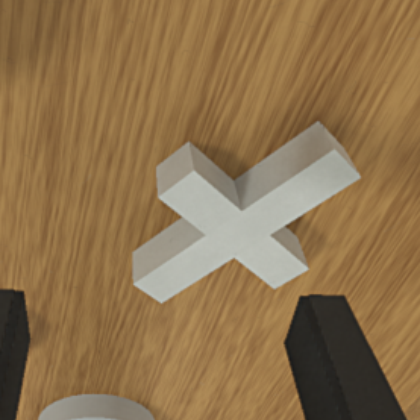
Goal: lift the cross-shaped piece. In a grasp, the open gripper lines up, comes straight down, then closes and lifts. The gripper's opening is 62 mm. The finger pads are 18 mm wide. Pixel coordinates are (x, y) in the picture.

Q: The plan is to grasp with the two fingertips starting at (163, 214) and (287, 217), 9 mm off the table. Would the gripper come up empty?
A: No
